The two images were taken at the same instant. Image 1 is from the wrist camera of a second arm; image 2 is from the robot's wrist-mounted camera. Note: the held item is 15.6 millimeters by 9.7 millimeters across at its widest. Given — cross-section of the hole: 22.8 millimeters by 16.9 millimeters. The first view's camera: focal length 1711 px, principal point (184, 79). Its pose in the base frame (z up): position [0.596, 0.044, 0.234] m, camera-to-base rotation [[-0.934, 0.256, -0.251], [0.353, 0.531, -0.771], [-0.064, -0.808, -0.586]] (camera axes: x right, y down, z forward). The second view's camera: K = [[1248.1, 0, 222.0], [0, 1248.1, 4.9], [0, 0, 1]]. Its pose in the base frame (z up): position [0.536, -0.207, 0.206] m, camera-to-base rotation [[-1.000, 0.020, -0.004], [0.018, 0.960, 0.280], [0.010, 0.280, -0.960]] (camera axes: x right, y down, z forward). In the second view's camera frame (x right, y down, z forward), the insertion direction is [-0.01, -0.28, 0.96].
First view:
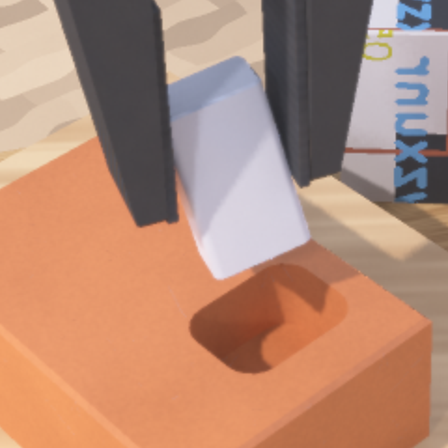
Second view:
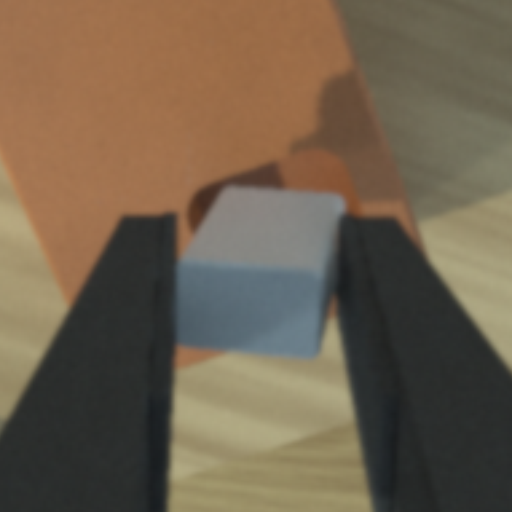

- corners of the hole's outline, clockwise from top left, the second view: (175, 194), (336, 139), (376, 247), (219, 300)
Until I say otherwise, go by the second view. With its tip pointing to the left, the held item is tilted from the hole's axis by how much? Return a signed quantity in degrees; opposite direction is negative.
-9
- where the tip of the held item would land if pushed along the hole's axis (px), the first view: (258, 298)
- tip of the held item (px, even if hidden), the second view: (281, 226)
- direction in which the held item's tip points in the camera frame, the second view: [0.17, -0.12, 0.98]
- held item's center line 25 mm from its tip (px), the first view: (209, 109)
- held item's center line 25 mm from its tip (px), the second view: (252, 296)
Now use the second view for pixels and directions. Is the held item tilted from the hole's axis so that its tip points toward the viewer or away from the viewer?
away
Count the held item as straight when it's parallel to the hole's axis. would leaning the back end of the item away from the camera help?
yes
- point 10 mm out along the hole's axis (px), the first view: (266, 267)
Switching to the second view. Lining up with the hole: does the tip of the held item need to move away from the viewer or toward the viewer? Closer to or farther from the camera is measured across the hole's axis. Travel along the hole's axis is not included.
away
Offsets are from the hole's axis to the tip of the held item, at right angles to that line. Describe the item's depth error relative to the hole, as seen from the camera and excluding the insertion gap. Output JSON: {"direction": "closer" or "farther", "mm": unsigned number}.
{"direction": "closer", "mm": 4}
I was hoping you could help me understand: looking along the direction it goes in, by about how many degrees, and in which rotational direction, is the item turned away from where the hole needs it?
21° clockwise
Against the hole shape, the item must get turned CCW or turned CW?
CCW
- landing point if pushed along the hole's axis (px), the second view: (277, 191)
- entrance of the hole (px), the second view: (276, 221)
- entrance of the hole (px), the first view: (268, 316)
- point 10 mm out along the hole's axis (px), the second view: (280, 256)
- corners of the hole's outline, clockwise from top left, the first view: (175, 325), (286, 254), (361, 308), (249, 384)
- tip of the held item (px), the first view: (255, 246)
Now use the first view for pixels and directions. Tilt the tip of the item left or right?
Left
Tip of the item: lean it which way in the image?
Left
